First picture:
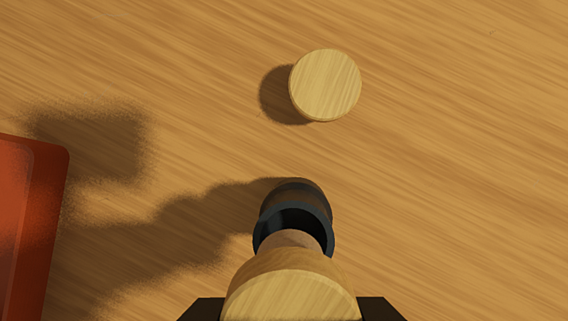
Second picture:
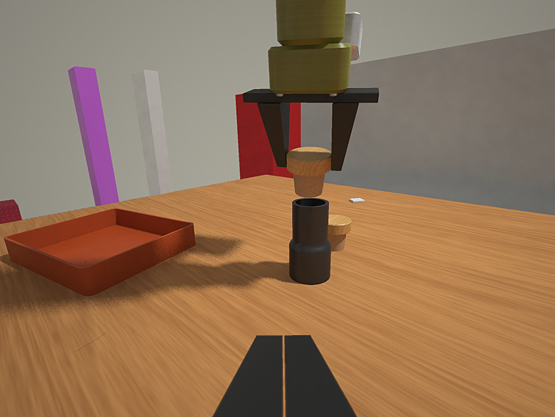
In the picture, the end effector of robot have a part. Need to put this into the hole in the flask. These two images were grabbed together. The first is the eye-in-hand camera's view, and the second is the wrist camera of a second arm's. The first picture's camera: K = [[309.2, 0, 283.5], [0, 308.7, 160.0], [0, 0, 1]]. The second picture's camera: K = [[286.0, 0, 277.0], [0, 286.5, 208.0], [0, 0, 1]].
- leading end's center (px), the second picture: [308, 191]
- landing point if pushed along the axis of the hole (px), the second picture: [308, 203]
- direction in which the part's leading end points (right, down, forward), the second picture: [0.04, 0.87, 0.49]
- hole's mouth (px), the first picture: [293, 241]
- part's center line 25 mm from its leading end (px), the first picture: [290, 315]
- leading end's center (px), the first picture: [289, 259]
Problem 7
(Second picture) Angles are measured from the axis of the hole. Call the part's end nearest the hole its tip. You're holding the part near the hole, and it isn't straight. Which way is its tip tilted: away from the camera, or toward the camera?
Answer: away
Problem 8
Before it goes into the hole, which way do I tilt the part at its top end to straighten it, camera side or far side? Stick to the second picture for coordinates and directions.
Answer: Far side
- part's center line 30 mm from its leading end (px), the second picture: [309, 154]
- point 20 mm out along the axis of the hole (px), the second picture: [310, 177]
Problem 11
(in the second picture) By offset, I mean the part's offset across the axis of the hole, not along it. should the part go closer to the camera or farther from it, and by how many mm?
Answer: farther from the camera, 3 mm
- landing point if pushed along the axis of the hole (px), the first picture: [291, 249]
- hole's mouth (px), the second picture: [310, 202]
